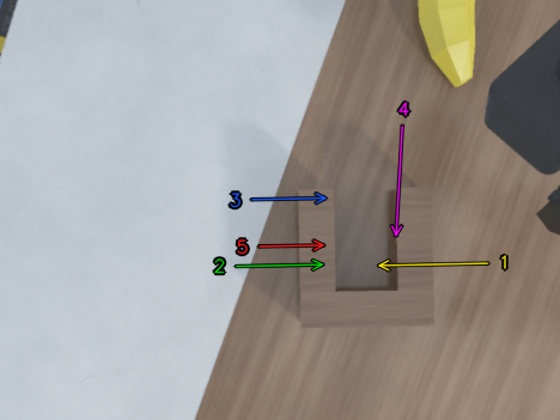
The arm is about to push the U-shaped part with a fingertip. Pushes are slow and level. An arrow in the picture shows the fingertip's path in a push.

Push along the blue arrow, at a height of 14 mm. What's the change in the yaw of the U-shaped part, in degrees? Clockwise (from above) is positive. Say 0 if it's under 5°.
25
